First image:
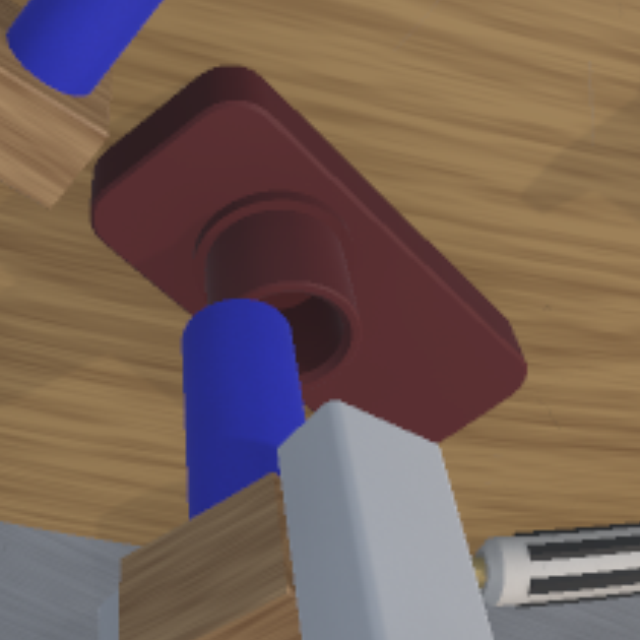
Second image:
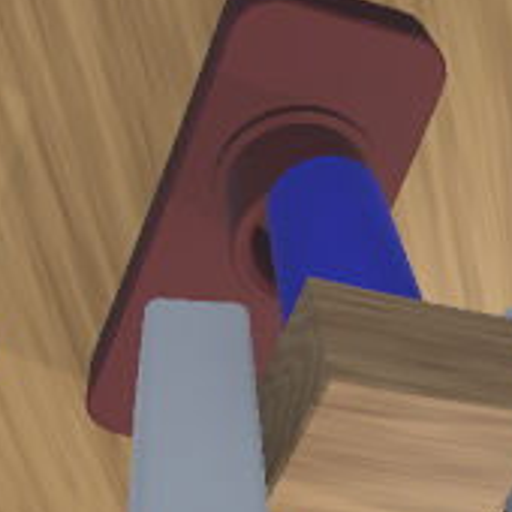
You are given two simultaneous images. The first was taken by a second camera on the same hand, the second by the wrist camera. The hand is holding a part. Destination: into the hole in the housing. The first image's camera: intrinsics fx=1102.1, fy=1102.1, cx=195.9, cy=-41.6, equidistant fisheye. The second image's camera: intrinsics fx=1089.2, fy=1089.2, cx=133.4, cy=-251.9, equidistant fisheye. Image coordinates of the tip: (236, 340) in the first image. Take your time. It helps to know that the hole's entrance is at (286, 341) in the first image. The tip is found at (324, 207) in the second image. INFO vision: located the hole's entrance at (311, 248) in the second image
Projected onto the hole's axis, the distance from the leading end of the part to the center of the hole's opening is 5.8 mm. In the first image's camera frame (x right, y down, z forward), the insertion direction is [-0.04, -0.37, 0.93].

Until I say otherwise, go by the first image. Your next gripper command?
Move the part 7.8 mm to the right and 6.9 mm further from the camera. Then guide it straight in.
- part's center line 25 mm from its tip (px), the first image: (248, 458)
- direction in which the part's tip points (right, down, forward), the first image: [-0.04, -0.37, 0.93]
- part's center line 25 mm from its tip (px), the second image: (349, 301)
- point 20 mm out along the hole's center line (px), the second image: (327, 320)
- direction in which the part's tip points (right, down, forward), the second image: [0.04, -0.08, 1.00]
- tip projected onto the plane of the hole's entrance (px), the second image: (319, 189)
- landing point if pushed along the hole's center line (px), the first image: (234, 316)
